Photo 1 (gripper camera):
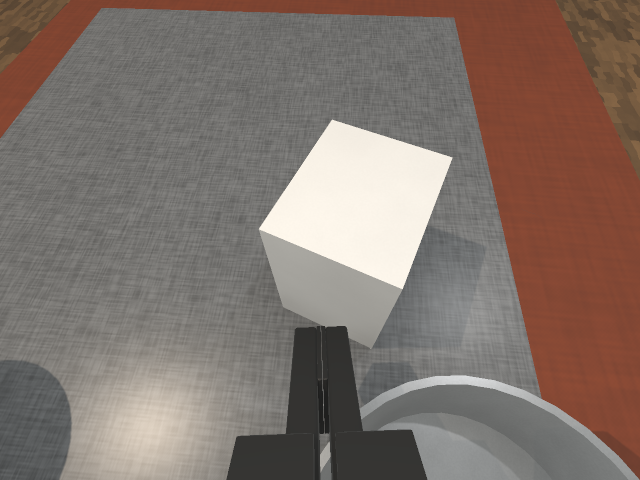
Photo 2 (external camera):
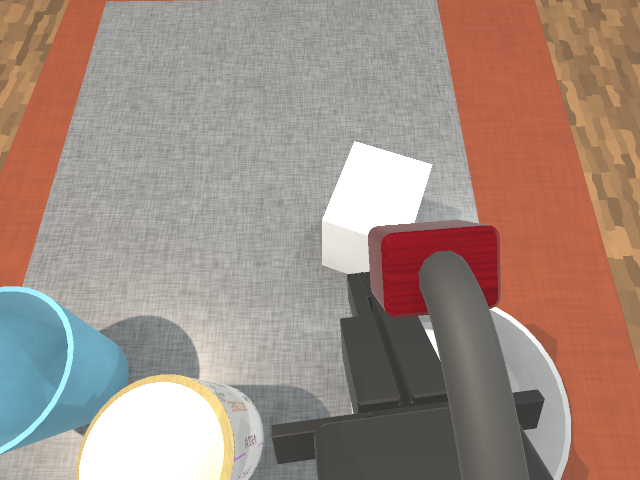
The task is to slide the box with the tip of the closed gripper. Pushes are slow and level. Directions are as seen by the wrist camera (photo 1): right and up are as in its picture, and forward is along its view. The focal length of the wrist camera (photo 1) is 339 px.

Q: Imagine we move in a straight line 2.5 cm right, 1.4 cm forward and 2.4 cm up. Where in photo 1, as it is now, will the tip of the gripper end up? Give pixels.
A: [381, 284]

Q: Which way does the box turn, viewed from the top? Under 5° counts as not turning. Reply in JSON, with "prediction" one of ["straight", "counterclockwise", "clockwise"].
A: {"prediction": "counterclockwise"}

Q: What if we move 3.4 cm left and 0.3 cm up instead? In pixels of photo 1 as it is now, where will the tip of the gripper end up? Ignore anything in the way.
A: [233, 342]

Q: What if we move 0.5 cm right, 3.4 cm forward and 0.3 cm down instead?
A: [332, 334]

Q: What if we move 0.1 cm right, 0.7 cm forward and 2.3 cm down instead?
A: [325, 401]
